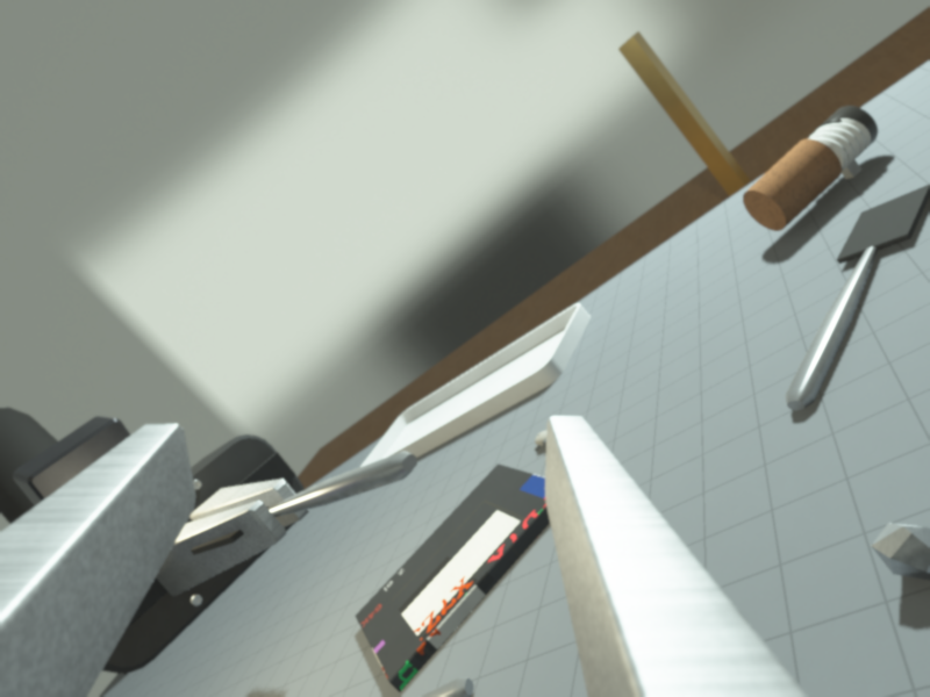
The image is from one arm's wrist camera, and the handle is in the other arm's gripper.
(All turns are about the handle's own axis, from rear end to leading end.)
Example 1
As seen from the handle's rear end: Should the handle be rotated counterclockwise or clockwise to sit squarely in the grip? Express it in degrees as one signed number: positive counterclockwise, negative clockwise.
-4
